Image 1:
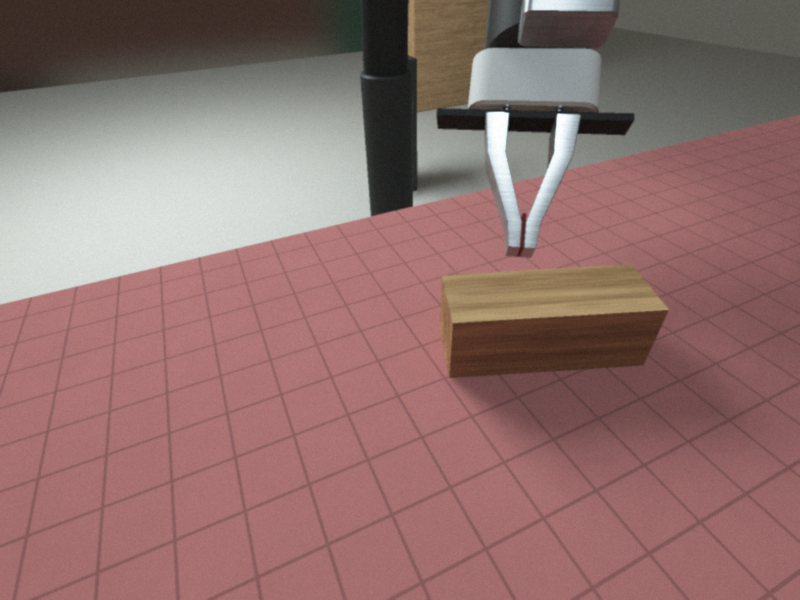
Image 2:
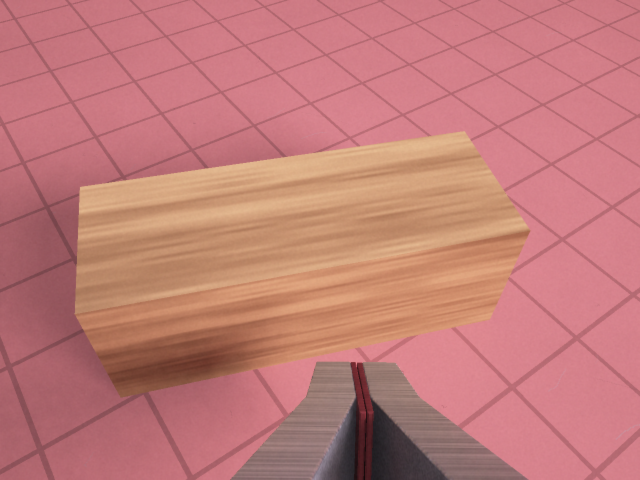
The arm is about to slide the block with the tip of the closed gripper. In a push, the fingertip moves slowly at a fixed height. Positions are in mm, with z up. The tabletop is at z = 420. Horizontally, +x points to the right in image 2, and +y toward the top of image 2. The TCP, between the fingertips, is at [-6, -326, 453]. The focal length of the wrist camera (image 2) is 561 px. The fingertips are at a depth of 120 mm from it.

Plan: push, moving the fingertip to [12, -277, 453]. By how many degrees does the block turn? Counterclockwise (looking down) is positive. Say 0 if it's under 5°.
19
